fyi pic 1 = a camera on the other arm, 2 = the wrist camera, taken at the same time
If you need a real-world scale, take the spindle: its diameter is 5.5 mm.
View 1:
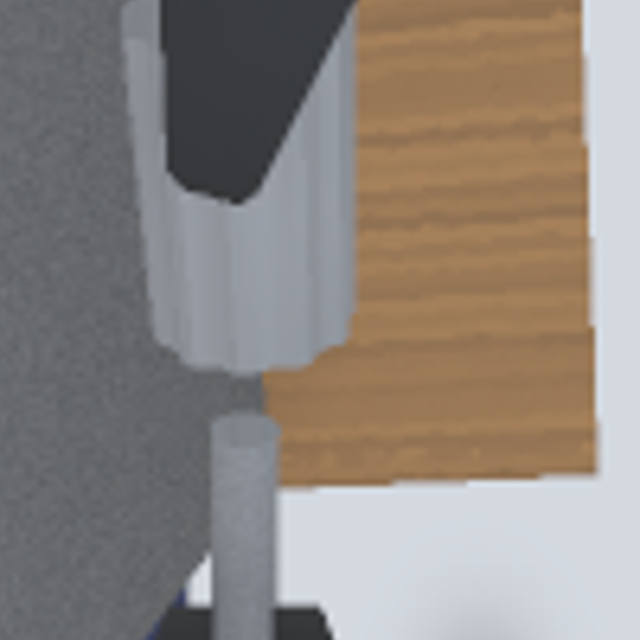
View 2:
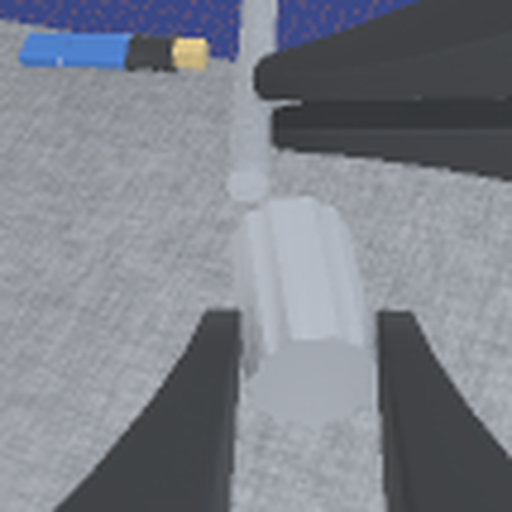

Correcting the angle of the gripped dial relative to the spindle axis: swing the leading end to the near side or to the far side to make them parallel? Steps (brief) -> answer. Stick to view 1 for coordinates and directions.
If it were straight, the gripped dial would be seen about 64° from end-on
It's seen about 56° from end-on
Its rear end leans 64 - 56 = 8° to the near side, so its leading end points to the far side
Final answer: near side

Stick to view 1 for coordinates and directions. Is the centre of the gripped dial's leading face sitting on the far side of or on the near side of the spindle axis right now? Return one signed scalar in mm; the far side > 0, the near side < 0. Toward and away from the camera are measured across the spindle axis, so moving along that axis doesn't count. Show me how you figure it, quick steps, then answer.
View 1: leading end at [252, 315], spindle at [245, 429]
View 2: leading end at [289, 241], spindle at [247, 185]
Let g be the gap along the axis, d the offset away from view 1's camera, and s the offset to the right in view 1
s ≈ 0.5 mm
In view 1 it looks 8.1 mm out along the axis: 0.86 g + 0.51 d = 8.1
In view 2 it looks 5.6 mm across the axis (right is positive): -0.96 d - 0.28 s = 5.6
Solving: g = 13.0 mm, d = -6.0 mm
Final answer: -6.0

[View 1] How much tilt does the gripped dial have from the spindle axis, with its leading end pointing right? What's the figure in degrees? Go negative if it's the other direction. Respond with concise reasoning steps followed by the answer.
Leading end at [252, 315]
10 mm back along its center line: [245, 189]
If it were straight, that would be at [253, 181]
The difference has a component of 7.7 px left
At about 14.97 px/mm, that's 7.7 / 14.97 = 0.5 mm
Its rear end leans asin(0.5 / 10) = 3° that way, so its leading end points right
Final answer: 3
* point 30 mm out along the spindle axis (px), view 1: [246, 49]
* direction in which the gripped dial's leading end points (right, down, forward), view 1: [0.06, 0.77, 0.64]
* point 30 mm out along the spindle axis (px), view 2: [235, 354]
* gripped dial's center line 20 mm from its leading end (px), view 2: [311, 366]
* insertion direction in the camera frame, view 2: [0.02, -0.63, 0.77]
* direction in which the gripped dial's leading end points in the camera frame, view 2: [-0.11, -0.65, 0.75]
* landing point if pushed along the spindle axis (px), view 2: [291, 175]
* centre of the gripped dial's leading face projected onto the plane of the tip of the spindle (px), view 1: [251, 470]

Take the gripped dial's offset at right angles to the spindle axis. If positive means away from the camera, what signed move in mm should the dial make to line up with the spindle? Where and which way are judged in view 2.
+2.0 mm
